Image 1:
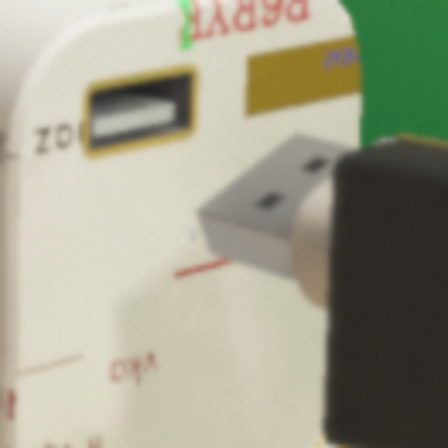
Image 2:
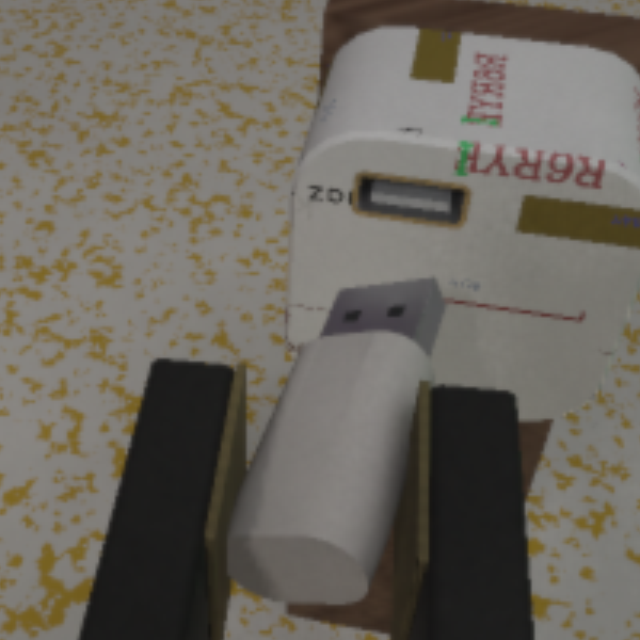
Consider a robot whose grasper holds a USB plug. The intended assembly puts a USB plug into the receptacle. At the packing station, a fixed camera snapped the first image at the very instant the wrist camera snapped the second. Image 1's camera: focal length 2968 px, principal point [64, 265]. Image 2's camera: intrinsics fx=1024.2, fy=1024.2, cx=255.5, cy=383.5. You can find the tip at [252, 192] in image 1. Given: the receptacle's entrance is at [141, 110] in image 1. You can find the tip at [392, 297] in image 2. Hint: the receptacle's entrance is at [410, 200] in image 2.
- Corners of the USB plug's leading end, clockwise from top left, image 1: [192, 209], [295, 130], [310, 176], [209, 256]
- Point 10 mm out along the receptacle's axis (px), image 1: [231, 130]
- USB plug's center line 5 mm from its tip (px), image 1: [294, 204]
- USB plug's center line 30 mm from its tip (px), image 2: [320, 492]
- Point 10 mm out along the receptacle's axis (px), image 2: [400, 251]
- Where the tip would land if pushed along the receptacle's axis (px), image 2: [404, 230]
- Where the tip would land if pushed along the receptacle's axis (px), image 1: [138, 165]

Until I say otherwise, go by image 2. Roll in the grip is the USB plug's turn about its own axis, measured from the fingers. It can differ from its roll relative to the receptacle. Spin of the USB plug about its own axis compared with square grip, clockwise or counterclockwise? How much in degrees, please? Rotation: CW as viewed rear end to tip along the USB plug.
Counterclockwise, 25°

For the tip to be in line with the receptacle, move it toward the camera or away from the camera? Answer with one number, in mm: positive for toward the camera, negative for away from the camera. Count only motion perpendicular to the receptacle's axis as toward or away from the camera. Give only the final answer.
4.6

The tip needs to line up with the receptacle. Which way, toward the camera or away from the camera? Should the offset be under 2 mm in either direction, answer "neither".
Toward

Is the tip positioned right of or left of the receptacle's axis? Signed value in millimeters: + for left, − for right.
0.1

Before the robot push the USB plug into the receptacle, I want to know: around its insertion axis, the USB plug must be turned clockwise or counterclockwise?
Clockwise

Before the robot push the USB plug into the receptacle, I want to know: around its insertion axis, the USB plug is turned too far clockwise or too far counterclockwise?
Too far counterclockwise

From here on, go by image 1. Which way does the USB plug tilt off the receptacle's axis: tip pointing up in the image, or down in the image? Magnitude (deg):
Up, 2°
